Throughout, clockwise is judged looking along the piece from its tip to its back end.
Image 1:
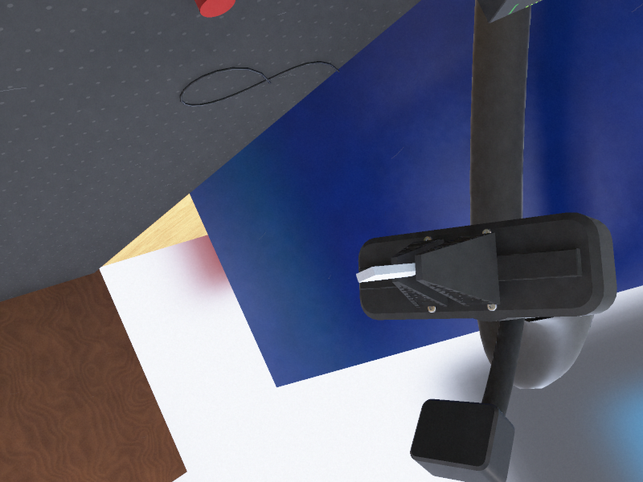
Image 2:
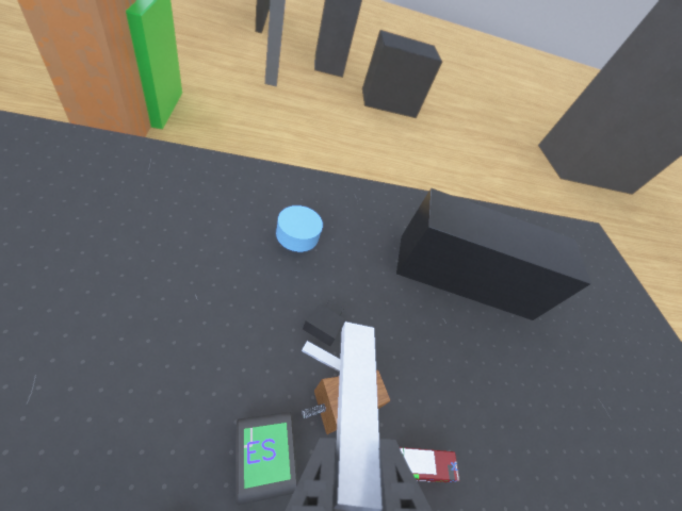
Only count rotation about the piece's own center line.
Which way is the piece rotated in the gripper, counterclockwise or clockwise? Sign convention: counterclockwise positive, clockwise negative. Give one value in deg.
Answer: +16
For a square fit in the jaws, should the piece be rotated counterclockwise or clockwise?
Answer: Clockwise
